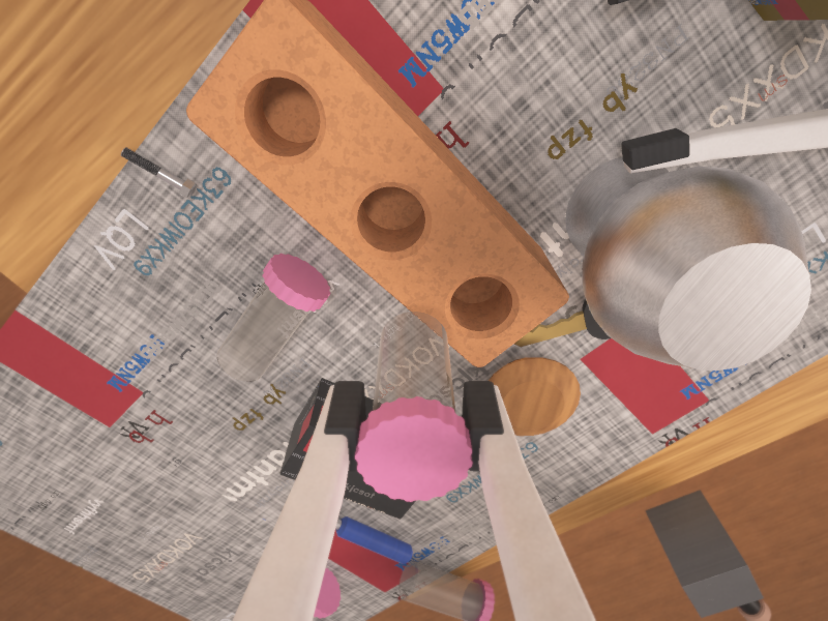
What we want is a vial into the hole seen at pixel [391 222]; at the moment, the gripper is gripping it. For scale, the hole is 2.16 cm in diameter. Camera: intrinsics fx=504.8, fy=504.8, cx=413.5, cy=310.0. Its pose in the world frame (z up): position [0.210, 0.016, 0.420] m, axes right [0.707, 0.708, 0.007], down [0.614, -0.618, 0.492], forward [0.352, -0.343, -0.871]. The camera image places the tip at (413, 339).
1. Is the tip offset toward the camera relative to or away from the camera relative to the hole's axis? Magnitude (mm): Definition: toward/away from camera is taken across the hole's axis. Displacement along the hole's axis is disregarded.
31.8 mm away
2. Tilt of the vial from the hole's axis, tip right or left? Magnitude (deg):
0 degrees
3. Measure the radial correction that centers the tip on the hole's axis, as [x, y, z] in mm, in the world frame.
[-27.7, 17.7, 0.0]
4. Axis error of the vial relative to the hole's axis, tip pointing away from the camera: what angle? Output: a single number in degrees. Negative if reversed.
1
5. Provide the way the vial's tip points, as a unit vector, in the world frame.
[0.02, -0.01, -1.00]
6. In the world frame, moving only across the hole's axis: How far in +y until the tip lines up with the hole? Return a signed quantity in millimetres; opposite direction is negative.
17.7
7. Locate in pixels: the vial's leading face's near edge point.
(415, 313)
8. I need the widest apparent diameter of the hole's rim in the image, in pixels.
69
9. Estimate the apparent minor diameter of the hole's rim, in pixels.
65
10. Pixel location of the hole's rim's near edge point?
(391, 188)
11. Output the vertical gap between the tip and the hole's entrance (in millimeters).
17.6
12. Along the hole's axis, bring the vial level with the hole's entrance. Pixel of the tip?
(413, 311)
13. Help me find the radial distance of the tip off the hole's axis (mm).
32.9
